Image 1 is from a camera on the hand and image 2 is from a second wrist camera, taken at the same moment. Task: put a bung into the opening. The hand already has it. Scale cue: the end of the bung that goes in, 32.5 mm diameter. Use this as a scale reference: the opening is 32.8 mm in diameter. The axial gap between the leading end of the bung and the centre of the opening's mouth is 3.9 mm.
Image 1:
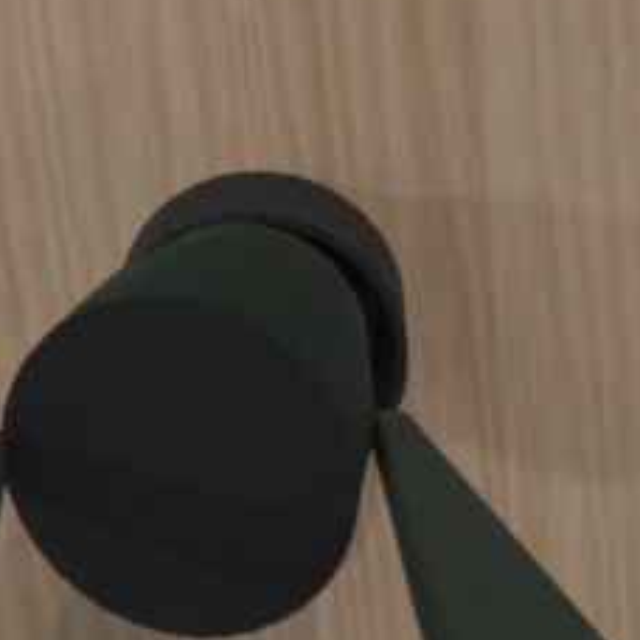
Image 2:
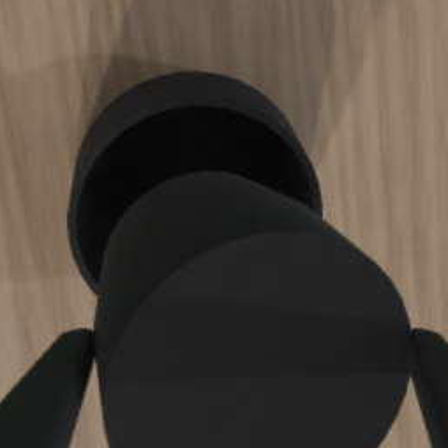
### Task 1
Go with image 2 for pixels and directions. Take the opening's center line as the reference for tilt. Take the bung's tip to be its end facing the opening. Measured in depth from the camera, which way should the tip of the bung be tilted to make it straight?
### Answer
Away from the camera
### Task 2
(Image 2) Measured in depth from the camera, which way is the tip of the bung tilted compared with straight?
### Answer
Toward the camera
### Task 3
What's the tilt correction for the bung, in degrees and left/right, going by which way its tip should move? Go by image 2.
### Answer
10° right
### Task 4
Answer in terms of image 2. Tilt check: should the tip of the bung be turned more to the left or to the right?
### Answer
right
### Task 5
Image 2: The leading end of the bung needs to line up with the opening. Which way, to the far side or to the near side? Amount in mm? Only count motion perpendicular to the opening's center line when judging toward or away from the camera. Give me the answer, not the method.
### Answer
Near side, 4.7 mm
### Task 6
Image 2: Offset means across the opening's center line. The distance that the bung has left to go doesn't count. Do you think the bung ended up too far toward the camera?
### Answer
No
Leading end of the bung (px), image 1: (249, 335)
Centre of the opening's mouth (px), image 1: (253, 358)
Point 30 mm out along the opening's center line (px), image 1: (231, 509)
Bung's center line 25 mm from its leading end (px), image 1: (184, 452)
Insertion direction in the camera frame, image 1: [0.06, -0.21, 0.98]
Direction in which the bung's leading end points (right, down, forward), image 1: [0.23, -0.20, 0.95]
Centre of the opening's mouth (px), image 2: (197, 219)
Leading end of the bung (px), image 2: (200, 264)
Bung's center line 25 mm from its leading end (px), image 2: (256, 367)
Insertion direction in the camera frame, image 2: [-0.13, -0.22, 0.97]
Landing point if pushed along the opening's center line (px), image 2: (198, 251)
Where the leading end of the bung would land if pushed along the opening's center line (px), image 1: (252, 319)
